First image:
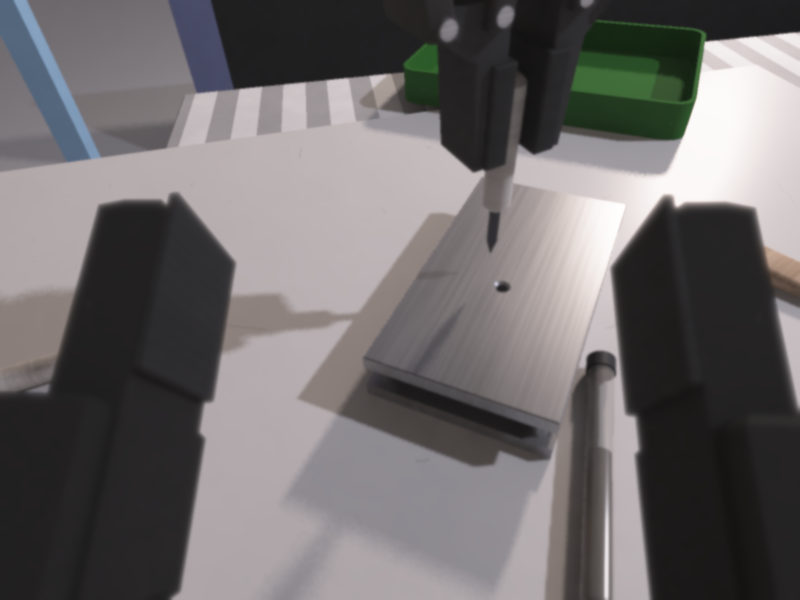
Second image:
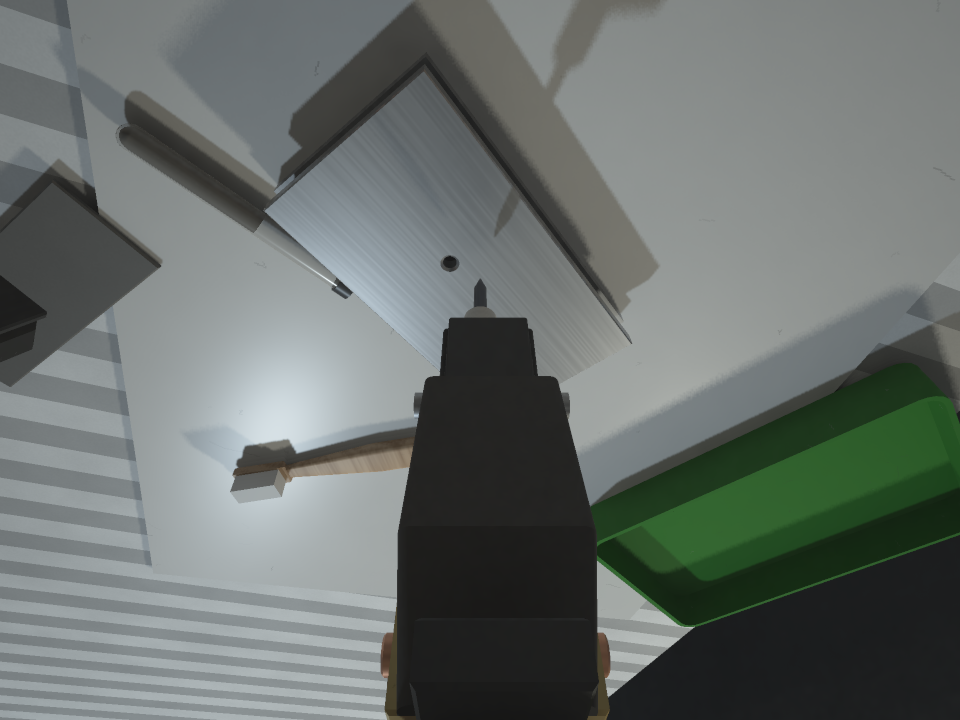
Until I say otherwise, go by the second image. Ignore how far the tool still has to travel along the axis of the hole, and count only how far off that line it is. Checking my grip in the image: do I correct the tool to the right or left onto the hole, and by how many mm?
Left, 9 mm

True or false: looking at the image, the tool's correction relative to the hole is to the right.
False

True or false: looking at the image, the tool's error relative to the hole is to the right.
True

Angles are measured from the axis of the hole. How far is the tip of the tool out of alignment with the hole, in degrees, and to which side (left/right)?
2 degrees, right

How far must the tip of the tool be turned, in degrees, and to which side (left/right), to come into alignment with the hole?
2 degrees, left

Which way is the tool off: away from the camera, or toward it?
away
